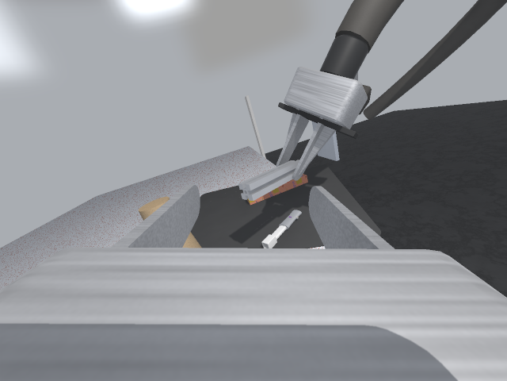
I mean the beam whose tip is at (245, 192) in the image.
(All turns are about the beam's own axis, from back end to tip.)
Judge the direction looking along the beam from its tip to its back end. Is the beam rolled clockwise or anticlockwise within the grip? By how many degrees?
30° anticlockwise
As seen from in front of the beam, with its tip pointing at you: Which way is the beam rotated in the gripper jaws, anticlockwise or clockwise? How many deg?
30° anticlockwise
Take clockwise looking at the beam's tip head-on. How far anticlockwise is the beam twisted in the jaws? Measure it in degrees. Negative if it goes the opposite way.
30
